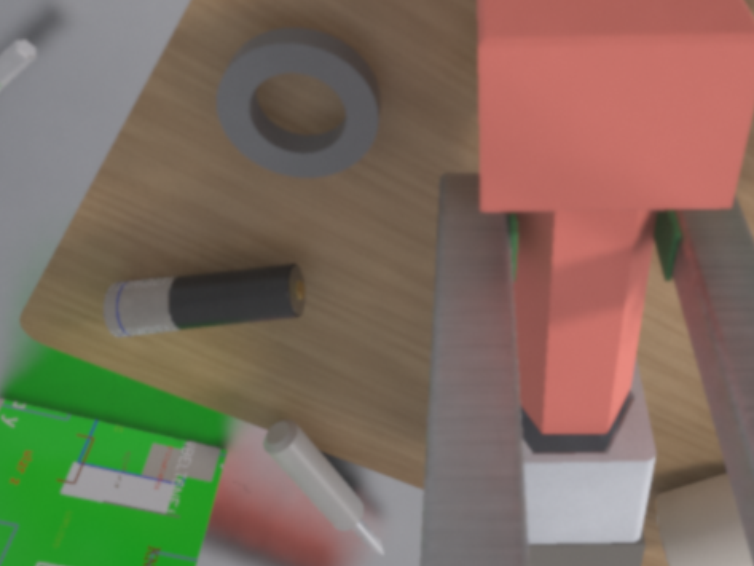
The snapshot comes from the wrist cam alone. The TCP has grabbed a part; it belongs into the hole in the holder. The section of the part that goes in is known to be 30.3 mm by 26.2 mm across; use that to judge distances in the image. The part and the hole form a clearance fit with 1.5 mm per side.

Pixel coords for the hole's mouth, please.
[563, 398]

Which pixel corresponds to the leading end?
[569, 390]

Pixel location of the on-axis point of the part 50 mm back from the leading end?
[581, 240]

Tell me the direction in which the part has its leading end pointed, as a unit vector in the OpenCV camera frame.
[0.02, 0.80, 0.60]

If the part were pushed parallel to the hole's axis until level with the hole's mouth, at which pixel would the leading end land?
[568, 398]

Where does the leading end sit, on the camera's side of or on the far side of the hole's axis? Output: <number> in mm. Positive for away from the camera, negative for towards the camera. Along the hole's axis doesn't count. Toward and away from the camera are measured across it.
0.2

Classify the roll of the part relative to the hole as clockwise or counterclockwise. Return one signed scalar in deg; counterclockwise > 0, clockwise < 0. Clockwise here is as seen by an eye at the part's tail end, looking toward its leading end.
0

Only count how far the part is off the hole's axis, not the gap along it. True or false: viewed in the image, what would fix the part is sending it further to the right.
False
